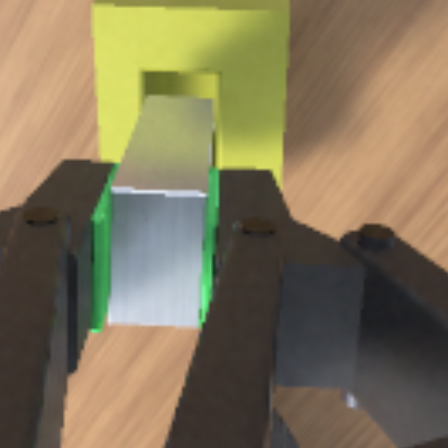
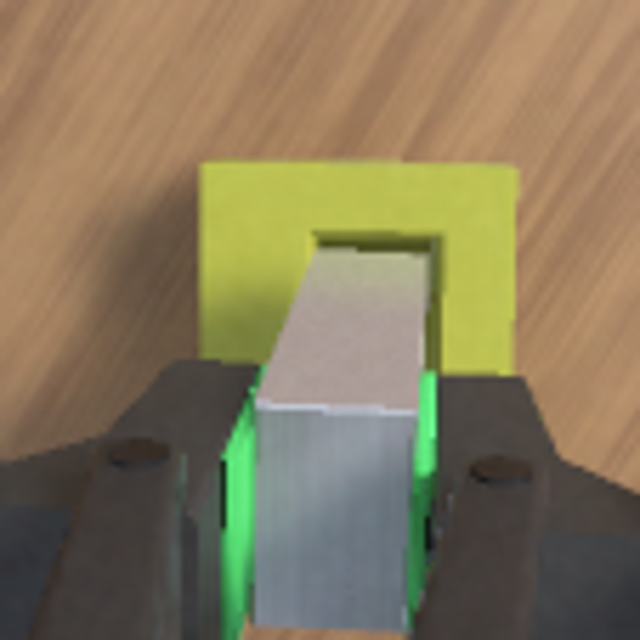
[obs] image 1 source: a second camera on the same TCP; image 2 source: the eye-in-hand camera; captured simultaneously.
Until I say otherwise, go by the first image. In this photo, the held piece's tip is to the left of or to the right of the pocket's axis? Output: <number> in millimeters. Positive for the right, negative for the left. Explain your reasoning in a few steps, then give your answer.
Tip at (179, 145), pocket at (181, 123)
Gap along the axis ≈ 9.3 mm
Pushed straight in, it lands at (183, 126)
Its miss has a component of 2.9 px to the right
Scale that way ≈ 4.55 px/mm
Offset = 2.9 / 4.55 = 0.6 mm
=> 0.6
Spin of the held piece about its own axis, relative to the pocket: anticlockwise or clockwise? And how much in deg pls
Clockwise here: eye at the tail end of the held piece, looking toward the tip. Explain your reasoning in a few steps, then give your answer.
Across its tip, its midline runs from (146, 144) to (212, 147)
Matched to the pocket, that would run from (145, 145) to (212, 146)
So it's rolled about 2° clockwise
=> Clockwise, 2°
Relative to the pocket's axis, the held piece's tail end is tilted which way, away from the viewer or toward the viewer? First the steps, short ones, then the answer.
If it were straight, the held piece would be seen about 28° from end-on
It's seen about 19° from end-on
Its tail end leans 28 - 19 = 9° toward the viewer, so its tip points away from the viewer
=> Toward
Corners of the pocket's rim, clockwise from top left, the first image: (144, 72), (217, 75), (216, 171), (146, 168)
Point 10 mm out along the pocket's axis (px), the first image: (176, 144)
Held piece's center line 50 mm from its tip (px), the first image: (158, 253)
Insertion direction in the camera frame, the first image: [0.04, -0.41, 0.91]
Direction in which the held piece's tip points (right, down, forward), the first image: [0.00, -0.26, 0.96]
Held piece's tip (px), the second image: (369, 333)
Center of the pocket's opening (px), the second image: (374, 327)
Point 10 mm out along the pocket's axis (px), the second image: (373, 339)
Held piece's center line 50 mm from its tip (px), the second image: (333, 510)
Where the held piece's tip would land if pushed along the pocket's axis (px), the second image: (370, 322)
